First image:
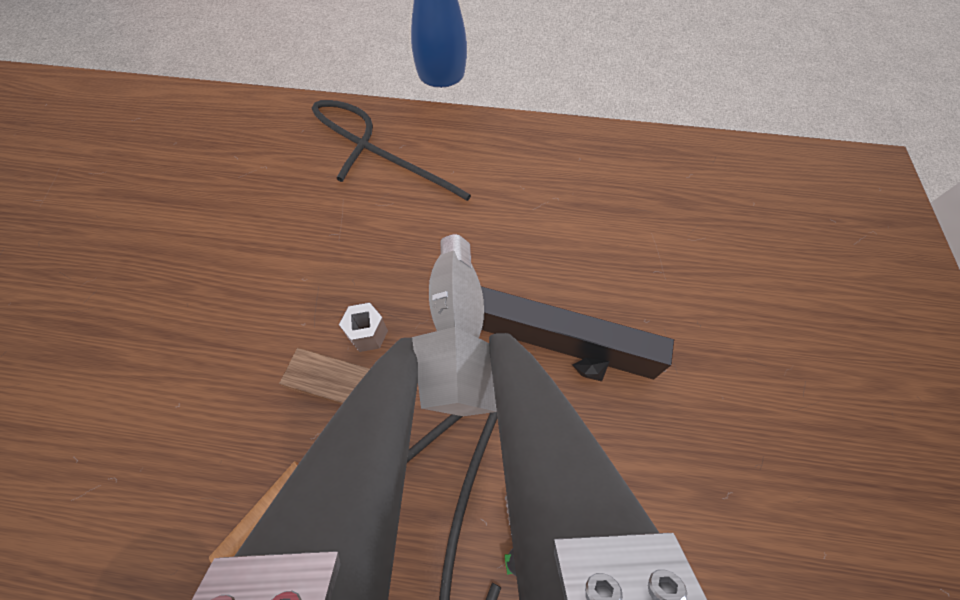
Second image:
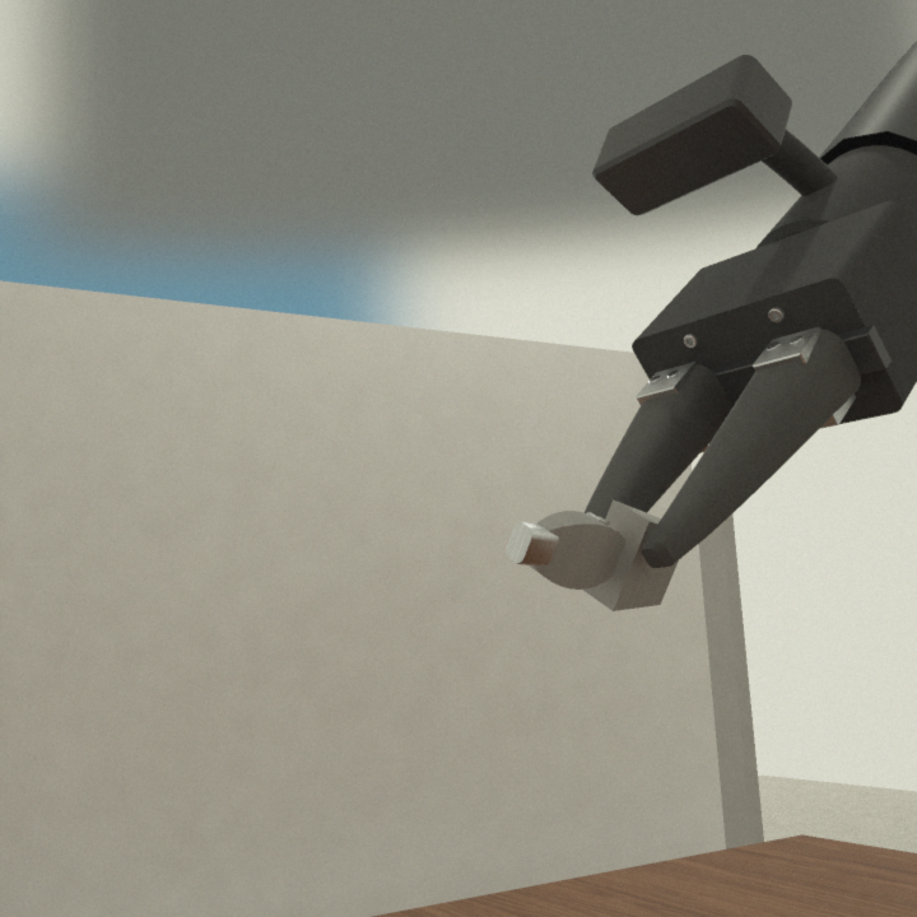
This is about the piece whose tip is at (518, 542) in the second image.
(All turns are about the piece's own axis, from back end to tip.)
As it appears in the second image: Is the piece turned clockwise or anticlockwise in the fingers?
Clockwise
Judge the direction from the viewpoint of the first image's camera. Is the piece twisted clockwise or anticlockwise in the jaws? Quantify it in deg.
31° anticlockwise
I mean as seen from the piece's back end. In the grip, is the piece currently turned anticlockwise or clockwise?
Anticlockwise
